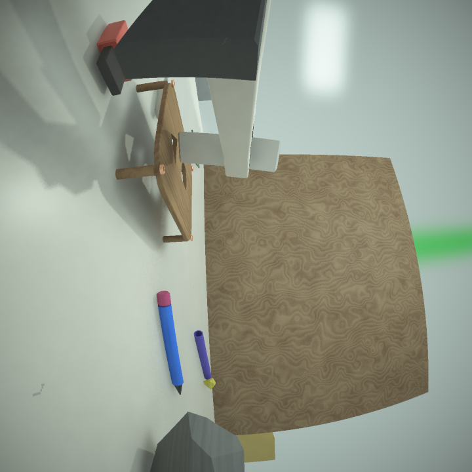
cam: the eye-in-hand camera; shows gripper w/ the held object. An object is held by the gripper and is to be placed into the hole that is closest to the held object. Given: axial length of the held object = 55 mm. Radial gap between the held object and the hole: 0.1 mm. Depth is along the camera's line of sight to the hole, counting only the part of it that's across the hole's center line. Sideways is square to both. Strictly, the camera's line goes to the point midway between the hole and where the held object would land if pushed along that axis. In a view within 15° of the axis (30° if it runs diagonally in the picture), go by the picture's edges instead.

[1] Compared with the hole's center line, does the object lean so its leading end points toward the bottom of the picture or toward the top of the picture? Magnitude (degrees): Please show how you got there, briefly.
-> Leading end at [181, 143]
50 mm back along its center line: [269, 151]
If it were straight, that would be at [269, 138]
The difference has a component of 12.4 px toward the bottom of the picture
At about 1.76 px/mm, that's 12.4 / 1.76 = 7.0 mm
Its tail end leans asin(7.0 / 50) = 8° that way, so its leading end points toward the top of the picture
Answer: 8° up
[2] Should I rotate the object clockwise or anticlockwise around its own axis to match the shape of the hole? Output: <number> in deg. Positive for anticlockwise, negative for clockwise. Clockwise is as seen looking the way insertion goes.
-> -4
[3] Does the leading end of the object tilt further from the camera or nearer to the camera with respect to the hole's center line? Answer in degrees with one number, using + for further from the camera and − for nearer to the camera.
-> 7
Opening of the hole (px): [174, 145]
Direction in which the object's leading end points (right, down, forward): [-0.99, -0.12, 0.04]
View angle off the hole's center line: 80°
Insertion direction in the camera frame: [-1.00, 0.05, -0.03]
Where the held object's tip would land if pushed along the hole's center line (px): [173, 144]
